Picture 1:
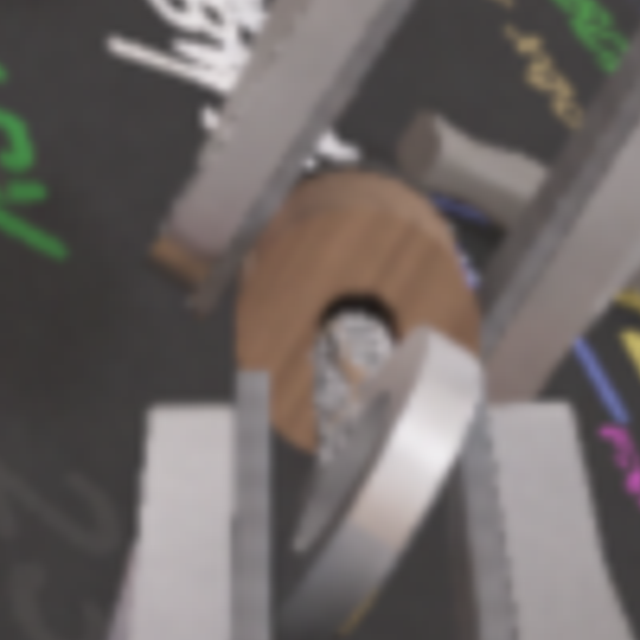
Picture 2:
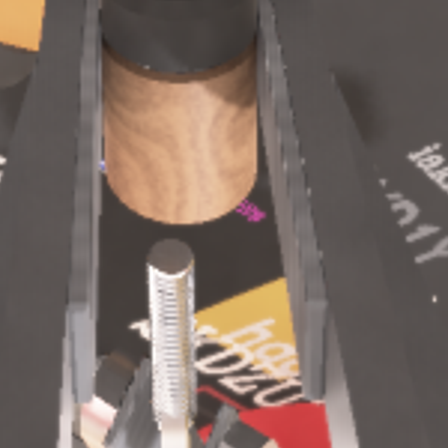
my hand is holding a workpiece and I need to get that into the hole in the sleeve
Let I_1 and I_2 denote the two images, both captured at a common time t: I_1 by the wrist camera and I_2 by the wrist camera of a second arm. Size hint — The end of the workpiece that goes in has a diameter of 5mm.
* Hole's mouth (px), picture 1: [358, 334]
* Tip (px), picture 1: [353, 357]
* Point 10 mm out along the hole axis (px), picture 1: [363, 371]
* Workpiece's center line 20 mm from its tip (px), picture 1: [364, 449]
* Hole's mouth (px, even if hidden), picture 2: [180, 161]
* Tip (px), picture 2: [171, 256]
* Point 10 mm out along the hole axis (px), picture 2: [181, 240]
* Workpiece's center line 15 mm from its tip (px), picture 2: [173, 367]
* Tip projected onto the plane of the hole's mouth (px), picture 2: [169, 166]
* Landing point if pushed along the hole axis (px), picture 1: [348, 315]
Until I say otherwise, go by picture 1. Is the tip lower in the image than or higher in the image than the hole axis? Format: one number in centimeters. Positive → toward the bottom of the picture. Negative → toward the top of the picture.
-0.12
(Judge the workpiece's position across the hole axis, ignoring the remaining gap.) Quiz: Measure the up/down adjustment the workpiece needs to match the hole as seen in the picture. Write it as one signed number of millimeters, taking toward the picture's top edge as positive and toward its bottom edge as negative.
-1.2 mm
